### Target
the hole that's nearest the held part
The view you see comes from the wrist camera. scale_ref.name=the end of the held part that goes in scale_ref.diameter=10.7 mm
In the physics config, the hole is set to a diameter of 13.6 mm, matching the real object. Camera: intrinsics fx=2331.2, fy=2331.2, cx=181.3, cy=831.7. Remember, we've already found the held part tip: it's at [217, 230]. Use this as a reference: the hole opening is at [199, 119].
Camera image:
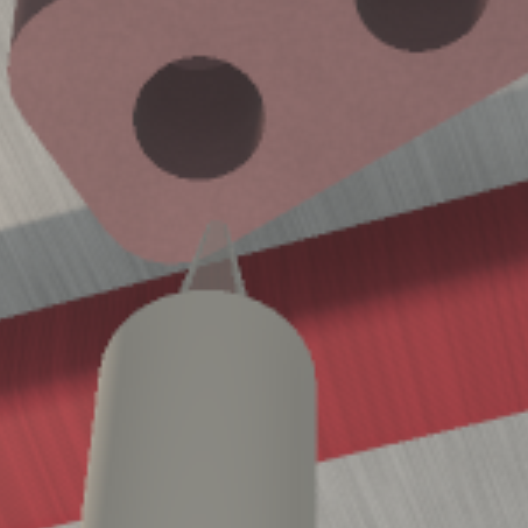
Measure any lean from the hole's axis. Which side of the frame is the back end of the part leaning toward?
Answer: Left

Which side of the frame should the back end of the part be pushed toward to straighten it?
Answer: Right

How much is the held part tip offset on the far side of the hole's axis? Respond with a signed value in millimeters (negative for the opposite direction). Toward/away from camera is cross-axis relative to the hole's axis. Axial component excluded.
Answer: 2

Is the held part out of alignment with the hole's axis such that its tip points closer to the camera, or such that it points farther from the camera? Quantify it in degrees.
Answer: closer, 0.8°

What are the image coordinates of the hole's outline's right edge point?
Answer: [265, 118]

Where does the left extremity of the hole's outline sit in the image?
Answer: [133, 121]

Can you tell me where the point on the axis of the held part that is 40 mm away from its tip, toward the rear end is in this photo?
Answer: [201, 472]

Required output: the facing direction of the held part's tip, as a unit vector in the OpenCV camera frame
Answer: [0.04, -0.70, 0.72]

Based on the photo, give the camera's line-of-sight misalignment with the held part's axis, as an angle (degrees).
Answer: 29.7°

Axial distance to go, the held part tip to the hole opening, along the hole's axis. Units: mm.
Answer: 20 mm

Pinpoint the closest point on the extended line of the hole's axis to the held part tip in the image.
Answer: [200, 214]

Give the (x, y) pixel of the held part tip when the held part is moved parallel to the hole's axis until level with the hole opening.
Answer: [214, 135]

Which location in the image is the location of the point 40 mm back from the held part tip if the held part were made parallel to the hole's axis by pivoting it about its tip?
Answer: [222, 466]

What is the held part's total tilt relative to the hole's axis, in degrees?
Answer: 2.6°
